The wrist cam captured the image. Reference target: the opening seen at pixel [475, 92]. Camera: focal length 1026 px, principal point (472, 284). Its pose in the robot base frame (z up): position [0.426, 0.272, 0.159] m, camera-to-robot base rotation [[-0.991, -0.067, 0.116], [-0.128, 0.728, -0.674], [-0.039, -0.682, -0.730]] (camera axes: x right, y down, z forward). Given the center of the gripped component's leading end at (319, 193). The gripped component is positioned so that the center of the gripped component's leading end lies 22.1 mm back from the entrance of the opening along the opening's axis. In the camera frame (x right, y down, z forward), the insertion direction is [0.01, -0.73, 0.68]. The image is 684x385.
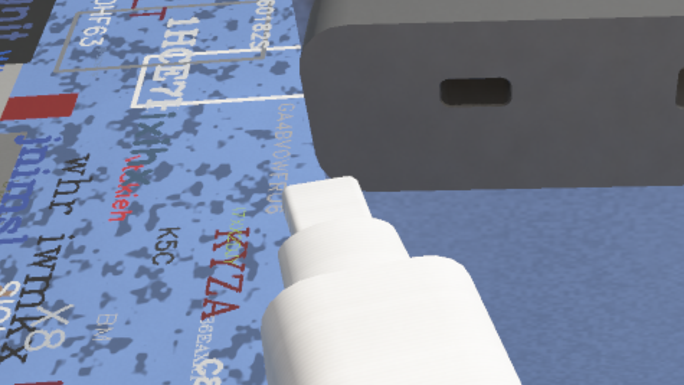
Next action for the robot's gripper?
Swing the gripped component's tail end 19 degrees left and 4 degrees to the far side, pivoting on its tip. Roll it 6 degrees counterclockwise, as seen from its tail end. Shift the gripped component 15.9 mm right and 1.8 mm to the far side. Then slide it straight in.

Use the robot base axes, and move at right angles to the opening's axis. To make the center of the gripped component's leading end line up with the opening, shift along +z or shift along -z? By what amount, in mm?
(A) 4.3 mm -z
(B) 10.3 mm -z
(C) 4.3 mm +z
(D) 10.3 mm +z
A

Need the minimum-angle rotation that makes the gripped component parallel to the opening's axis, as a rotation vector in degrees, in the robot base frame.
[-1, 0, -19]

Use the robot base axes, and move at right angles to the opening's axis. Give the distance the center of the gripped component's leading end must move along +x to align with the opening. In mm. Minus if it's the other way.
-15.3

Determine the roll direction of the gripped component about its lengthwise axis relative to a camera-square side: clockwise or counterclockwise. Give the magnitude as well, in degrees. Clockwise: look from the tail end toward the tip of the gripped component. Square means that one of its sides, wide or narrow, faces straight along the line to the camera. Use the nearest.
Clockwise, 12 degrees

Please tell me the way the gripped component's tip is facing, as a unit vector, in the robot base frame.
[0.44, -0.90, -0.01]

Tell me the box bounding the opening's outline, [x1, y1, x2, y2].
[440, 79, 510, 106]

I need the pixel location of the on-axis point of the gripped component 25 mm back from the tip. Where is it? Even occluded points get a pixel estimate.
(384, 375)

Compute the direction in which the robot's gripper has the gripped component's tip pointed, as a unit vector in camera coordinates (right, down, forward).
[-0.32, -0.68, 0.66]

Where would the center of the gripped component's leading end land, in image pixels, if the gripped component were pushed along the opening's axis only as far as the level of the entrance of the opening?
(341, 65)

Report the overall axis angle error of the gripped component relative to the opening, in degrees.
19 degrees
